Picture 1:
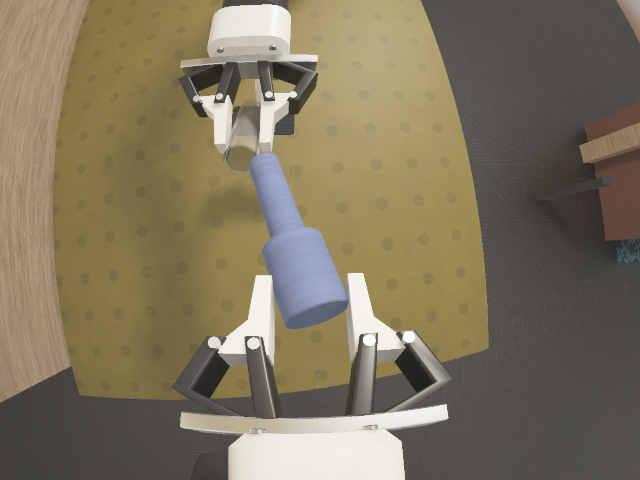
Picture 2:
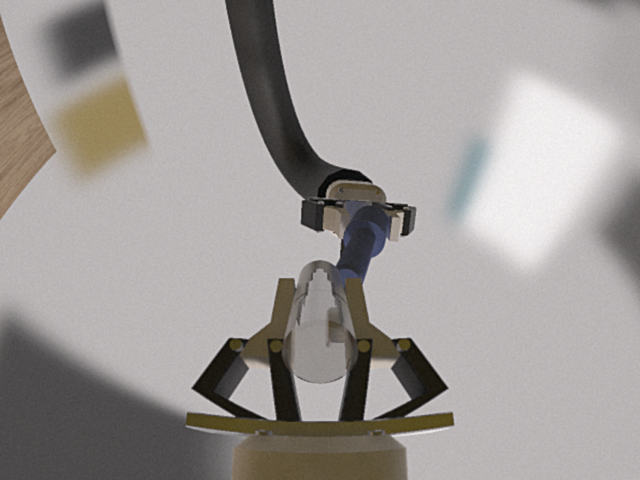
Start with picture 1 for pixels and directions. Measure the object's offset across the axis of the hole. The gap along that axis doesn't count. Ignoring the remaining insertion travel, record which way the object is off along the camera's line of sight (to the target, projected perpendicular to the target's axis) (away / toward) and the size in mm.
Toward, 4.0 mm

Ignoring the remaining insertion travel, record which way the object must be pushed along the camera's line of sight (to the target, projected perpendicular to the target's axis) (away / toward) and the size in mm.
Away, 4.0 mm

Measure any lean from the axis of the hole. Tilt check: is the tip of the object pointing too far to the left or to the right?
left

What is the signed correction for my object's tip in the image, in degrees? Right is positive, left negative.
19°

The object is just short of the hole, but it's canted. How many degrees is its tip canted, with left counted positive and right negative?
+19°

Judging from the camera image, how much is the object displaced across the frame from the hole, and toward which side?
12.9 mm toward the right

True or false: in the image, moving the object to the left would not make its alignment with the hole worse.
True

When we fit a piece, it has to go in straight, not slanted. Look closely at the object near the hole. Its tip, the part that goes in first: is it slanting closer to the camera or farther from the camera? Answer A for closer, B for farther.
A

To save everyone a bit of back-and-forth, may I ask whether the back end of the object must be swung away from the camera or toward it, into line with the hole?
Toward
